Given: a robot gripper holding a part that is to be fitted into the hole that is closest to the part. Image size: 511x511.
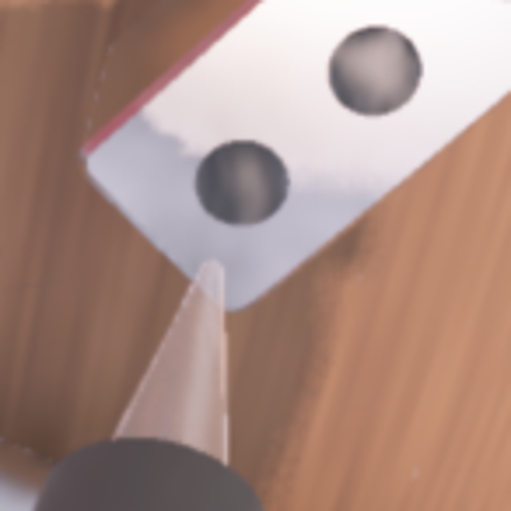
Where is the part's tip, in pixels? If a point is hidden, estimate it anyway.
[212, 270]
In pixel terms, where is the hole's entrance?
[242, 183]
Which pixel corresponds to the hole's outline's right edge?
[289, 182]
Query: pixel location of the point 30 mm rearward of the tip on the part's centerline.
[170, 449]
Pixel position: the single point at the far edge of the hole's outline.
[242, 226]
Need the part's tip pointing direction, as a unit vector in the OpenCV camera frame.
[0.14, -0.32, 0.94]
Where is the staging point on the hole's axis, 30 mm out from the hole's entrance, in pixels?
[247, 289]
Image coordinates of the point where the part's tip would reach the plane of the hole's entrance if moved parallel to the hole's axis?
[213, 143]
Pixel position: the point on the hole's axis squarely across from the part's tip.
[248, 317]
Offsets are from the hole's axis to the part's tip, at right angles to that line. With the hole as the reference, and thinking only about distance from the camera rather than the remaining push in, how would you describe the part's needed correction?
Further from the camera
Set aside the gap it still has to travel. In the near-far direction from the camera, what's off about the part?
It's too near the camera.
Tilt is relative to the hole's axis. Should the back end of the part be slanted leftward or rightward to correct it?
It should be slanted rightward.
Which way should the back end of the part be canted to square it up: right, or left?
It should be canted right.
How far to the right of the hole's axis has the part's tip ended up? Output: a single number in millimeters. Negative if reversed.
-4
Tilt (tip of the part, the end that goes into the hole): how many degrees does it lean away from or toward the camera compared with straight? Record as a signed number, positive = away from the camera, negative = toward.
-3°
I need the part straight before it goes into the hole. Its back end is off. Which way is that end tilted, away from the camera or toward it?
Away from the camera.
